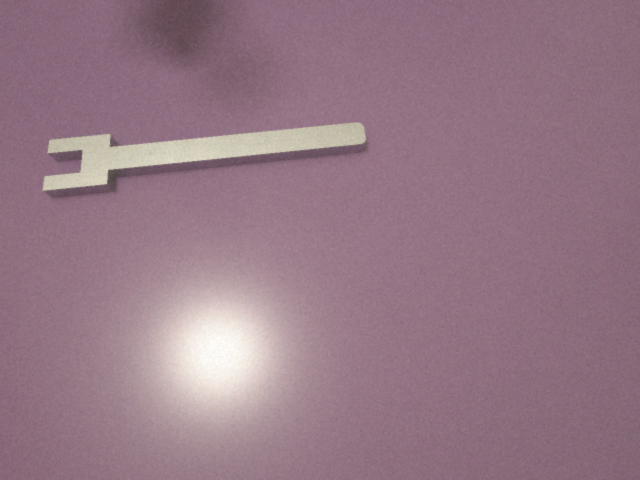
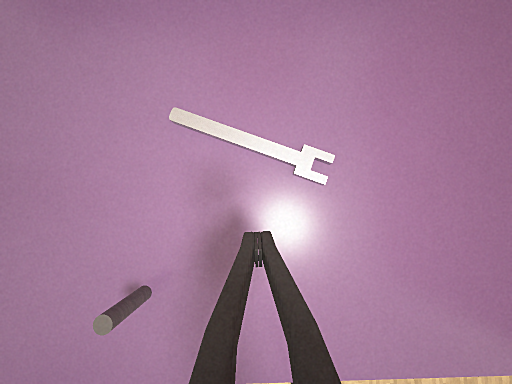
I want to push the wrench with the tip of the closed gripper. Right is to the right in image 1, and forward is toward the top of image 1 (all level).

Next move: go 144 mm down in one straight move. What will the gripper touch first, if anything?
Nothing
